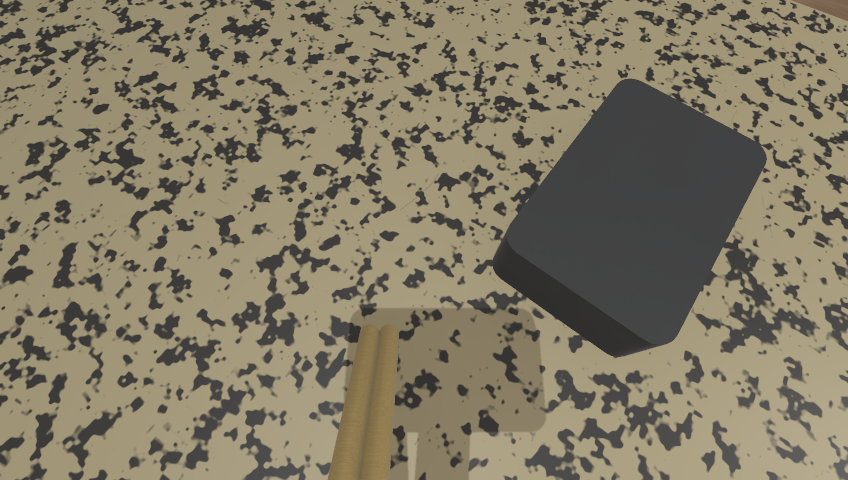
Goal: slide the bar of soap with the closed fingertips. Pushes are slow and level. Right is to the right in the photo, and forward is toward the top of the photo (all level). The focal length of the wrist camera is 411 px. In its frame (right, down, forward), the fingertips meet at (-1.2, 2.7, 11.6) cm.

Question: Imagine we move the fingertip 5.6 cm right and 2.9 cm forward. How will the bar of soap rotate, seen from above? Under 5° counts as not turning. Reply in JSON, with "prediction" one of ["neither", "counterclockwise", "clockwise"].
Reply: {"prediction": "neither"}

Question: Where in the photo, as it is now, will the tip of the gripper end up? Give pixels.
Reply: (561, 240)

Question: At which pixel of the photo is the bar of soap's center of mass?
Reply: (624, 210)

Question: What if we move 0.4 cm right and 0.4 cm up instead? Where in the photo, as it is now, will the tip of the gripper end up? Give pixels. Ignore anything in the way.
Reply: (392, 332)
